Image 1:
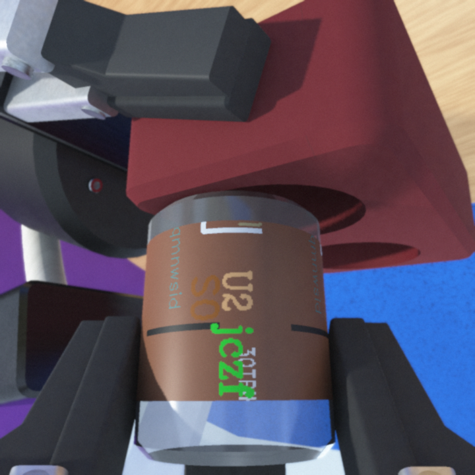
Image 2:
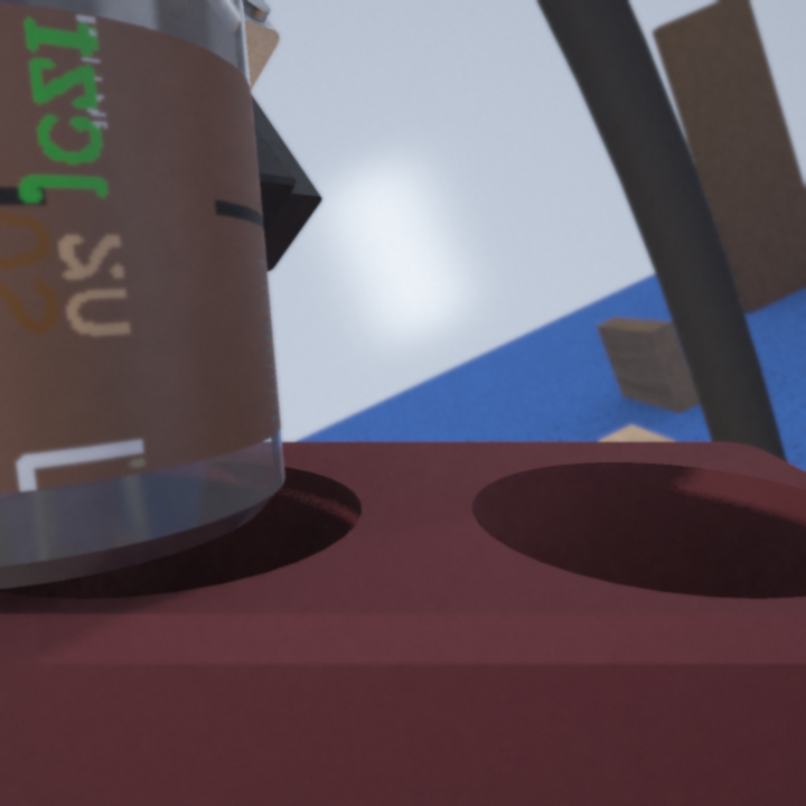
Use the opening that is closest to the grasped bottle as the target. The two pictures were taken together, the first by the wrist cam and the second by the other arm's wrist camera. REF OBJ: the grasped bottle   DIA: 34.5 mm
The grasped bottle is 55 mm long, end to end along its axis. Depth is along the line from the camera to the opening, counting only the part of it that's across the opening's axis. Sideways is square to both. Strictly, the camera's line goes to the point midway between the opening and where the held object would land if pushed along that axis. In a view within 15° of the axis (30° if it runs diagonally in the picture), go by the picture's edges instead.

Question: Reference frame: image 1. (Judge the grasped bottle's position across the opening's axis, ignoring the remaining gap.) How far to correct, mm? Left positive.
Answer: -8.7 mm
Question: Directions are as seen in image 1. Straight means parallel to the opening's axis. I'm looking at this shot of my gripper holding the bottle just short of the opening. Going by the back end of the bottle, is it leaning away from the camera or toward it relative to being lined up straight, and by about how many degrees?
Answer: Toward the camera, 5°
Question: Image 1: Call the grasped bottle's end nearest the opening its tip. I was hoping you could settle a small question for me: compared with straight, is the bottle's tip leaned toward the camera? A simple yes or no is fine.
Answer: No
